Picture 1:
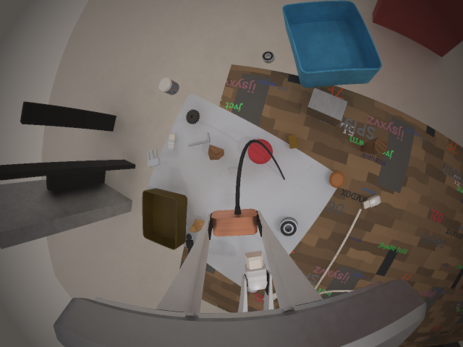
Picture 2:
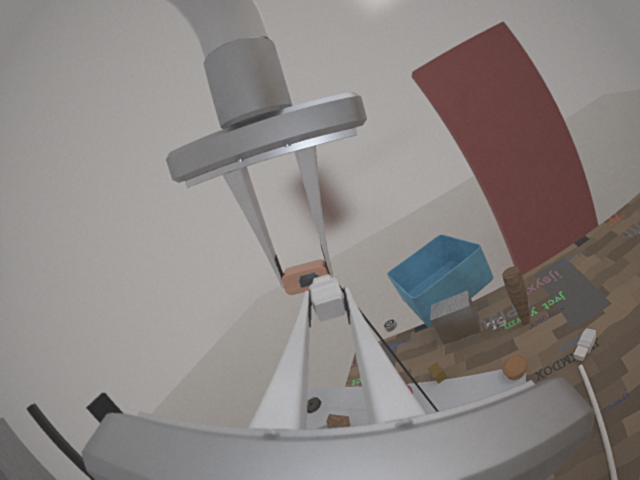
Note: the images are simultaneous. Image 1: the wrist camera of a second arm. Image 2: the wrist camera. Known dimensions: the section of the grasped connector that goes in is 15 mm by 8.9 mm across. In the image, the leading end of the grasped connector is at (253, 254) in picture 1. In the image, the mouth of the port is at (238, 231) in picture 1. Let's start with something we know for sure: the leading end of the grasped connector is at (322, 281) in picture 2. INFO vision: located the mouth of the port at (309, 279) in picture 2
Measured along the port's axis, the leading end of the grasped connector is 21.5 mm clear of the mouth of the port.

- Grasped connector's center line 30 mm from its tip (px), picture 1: (256, 278)
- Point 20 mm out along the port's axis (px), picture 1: (239, 250)
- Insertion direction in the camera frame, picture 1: [-0.06, -0.99, -0.16]
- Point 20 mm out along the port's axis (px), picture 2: (308, 291)
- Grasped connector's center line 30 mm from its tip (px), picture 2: (328, 301)
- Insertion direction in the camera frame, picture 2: [-0.01, -0.27, 0.96]
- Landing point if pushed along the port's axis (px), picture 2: (322, 270)
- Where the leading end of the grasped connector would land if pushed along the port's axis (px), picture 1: (253, 233)
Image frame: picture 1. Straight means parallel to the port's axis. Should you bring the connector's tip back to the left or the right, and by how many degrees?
The right, 5°
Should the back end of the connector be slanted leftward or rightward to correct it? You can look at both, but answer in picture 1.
It should be slanted leftward.
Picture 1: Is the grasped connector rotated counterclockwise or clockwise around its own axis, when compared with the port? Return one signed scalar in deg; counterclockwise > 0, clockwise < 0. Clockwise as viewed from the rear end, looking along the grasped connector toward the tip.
0
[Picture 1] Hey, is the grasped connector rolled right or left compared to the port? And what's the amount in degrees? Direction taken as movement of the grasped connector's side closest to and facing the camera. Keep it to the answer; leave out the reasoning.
0°
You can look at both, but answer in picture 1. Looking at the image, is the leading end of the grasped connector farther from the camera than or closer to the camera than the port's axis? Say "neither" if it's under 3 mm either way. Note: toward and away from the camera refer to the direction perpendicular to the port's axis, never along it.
Closer
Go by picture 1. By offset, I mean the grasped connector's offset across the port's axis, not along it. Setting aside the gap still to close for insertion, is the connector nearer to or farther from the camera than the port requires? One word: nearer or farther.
nearer
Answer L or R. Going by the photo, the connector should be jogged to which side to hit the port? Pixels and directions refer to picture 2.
L
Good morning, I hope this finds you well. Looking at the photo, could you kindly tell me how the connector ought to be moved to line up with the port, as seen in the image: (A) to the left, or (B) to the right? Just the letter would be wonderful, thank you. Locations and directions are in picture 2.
A
